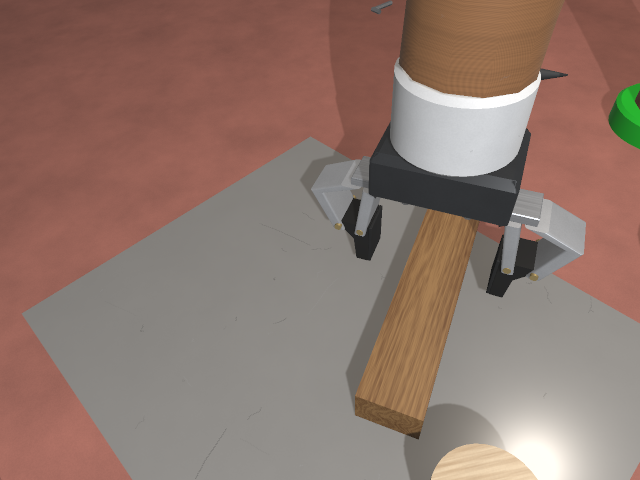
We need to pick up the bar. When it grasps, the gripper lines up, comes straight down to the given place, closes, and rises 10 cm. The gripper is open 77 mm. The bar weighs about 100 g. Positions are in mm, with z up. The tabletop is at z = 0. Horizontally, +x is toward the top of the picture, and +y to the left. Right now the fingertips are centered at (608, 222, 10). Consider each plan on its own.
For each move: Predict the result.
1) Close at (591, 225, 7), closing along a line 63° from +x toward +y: It's held firmly, and lifts cleanly.
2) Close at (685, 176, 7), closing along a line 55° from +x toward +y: It slips out as the fingers close.
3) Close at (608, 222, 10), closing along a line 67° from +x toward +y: It's held firmly, and lifts cleanly.
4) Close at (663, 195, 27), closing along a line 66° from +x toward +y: The fingers miss it, and close on air.
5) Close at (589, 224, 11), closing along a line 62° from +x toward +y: It's held firmly, and lifts cleanly.
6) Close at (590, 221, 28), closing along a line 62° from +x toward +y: The fingers miss it, and close on air.
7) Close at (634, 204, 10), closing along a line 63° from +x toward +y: It's held firmly, and lifts cleanly.
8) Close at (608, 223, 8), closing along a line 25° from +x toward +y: A finger hits the bar on the way in.
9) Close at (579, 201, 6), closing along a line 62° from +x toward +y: A finger hits the bar on the way in.
